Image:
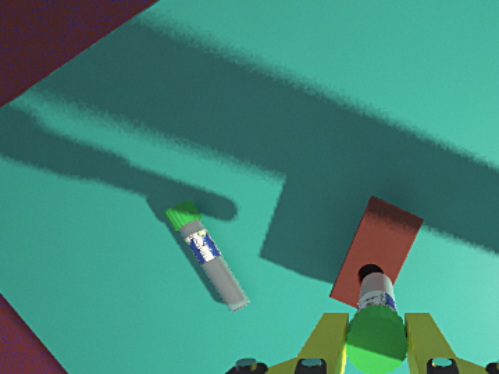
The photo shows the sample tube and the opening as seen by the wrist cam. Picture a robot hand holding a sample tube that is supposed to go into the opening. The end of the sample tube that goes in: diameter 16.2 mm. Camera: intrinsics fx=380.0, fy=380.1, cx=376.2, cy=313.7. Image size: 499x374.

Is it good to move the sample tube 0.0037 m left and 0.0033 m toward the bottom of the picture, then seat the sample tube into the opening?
Yes. It's already straight, so go ahead.
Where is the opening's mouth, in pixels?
(370, 277)
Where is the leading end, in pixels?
(376, 287)
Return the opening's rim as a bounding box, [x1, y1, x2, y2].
[357, 263, 384, 290]
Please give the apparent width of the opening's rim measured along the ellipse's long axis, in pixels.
27 px
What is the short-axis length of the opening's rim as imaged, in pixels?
27 px
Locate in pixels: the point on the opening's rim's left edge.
(357, 277)
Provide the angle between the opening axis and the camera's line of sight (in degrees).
12°
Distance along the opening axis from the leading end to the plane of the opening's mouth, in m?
Unclear from nearly end-on: roughly 0.0200 to 0.0450 m. A side view would settle it.
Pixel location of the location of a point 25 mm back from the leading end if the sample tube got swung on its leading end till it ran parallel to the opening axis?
(376, 300)
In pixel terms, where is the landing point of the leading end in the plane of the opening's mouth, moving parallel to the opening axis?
(376, 272)
